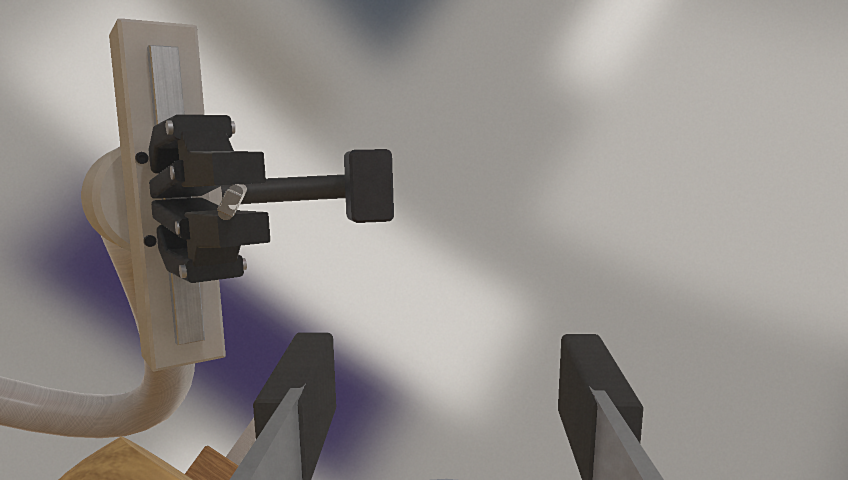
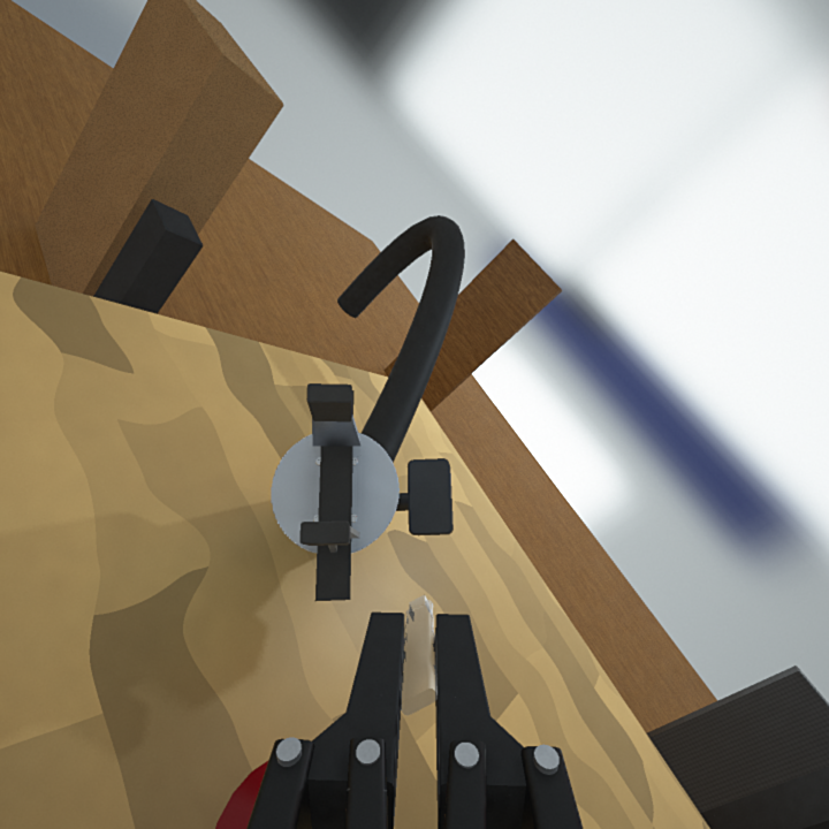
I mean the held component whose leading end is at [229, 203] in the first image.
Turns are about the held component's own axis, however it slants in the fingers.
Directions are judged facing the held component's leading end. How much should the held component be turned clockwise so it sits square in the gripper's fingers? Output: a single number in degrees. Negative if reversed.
-29

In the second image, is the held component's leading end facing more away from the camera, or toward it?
Away

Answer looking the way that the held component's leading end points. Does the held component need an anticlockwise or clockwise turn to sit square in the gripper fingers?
Clockwise

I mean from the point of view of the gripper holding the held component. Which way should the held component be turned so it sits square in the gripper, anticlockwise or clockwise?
Clockwise

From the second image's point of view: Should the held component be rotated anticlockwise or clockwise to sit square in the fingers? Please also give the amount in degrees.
Clockwise, 29°
